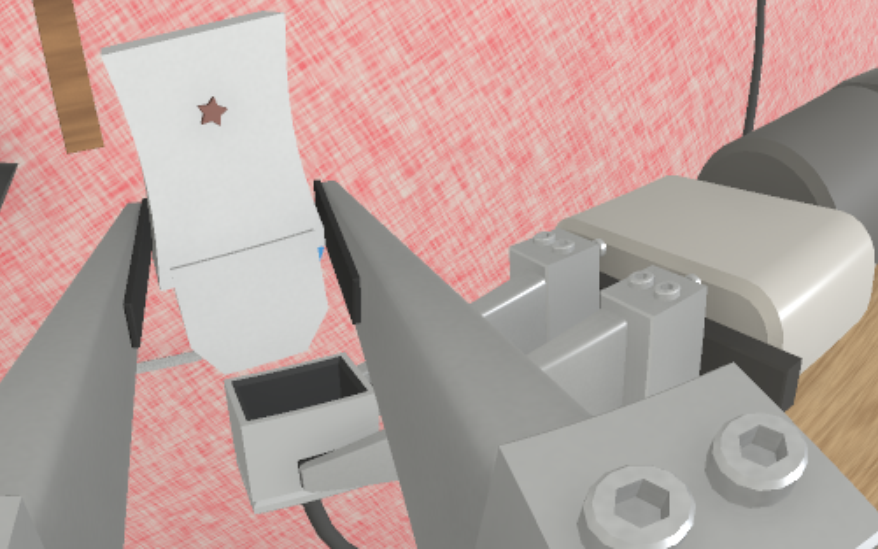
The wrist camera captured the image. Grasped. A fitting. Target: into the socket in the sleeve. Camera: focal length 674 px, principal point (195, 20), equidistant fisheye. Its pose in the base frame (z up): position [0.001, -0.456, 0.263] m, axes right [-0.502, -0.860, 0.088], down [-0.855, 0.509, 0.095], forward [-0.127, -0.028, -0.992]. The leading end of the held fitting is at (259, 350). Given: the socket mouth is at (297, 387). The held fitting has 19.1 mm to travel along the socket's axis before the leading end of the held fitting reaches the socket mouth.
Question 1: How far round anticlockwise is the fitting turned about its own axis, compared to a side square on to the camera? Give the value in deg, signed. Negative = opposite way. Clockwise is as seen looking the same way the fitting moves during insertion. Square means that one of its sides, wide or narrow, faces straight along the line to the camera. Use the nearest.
+7
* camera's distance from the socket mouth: 13.6 cm
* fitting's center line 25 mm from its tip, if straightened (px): (240, 203)
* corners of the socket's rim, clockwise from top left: (236, 382), (337, 359), (361, 390), (250, 417)

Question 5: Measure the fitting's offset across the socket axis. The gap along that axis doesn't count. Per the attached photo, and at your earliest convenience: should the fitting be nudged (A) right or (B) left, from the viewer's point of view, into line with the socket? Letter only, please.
A

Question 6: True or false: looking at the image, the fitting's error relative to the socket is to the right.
False
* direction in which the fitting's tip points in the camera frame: [0.22, 0.97, 0.07]
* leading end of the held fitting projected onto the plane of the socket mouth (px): (272, 444)

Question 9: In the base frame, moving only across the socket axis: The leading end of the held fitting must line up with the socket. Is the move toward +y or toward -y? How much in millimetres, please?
7 mm -y

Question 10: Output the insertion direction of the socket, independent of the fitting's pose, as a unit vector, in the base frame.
[-0.92, 0.38, 0.11]

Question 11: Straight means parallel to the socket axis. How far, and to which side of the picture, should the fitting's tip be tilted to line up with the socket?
4° to the left

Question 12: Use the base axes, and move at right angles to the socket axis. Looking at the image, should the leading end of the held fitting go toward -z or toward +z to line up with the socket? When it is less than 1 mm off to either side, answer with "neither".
-z

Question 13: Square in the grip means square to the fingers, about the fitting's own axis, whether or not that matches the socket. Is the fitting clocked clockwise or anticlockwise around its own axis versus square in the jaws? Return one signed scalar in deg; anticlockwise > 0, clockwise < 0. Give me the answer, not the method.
+10

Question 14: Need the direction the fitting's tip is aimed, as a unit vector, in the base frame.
[-0.95, 0.31, 0.05]
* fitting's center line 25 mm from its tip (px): (228, 209)

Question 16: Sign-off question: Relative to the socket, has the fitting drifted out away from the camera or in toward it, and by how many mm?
In toward the camera, 18 mm

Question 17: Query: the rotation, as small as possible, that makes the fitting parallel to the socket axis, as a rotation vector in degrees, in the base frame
[1, 4, -5]

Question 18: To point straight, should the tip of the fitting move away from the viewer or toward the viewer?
toward

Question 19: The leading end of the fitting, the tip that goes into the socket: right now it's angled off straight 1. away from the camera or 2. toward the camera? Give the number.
1

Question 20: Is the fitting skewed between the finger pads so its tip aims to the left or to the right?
right
